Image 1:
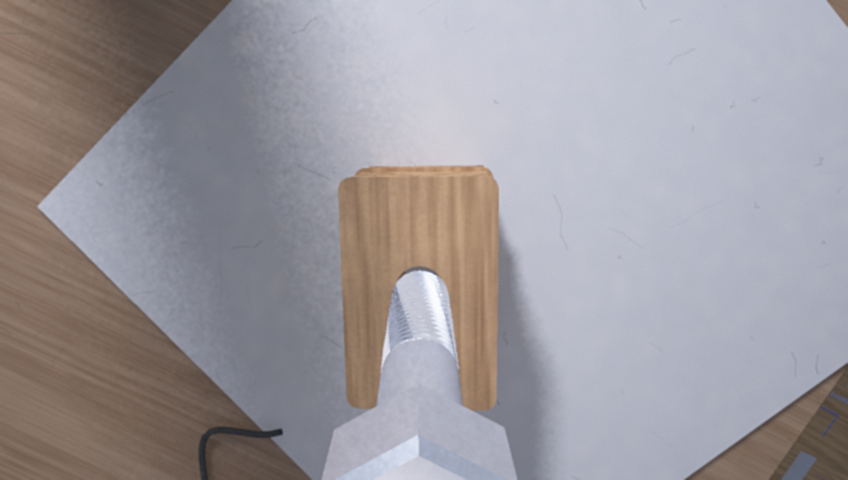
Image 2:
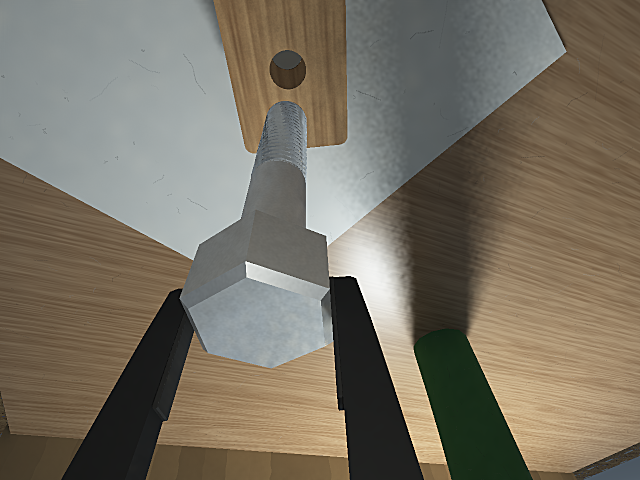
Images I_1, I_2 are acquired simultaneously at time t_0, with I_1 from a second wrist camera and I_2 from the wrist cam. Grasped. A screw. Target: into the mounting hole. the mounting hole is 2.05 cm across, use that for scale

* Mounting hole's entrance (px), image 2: x=287, y=70
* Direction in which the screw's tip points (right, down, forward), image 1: [0.00, -0.23, 0.97]
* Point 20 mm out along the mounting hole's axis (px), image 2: x=288, y=81
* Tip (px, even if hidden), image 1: x=419, y=296
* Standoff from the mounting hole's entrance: 44.9 mm
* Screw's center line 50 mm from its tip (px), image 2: x=280, y=170
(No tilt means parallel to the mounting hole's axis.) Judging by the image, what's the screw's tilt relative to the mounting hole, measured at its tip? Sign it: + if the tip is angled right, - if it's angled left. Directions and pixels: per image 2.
4°
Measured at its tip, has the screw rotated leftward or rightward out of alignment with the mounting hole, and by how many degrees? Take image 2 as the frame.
Rightward, 4°
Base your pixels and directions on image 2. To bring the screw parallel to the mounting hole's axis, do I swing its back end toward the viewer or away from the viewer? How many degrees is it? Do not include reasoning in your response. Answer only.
Away, 1 degree
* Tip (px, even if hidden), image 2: x=286, y=120
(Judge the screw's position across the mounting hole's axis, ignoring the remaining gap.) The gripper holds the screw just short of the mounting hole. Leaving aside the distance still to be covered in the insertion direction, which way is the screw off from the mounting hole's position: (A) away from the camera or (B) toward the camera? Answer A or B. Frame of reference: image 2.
A
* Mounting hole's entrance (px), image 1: x=419, y=289
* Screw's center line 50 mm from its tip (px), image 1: x=419, y=356
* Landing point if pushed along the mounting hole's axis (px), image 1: x=426, y=265
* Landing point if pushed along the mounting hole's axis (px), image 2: x=285, y=90
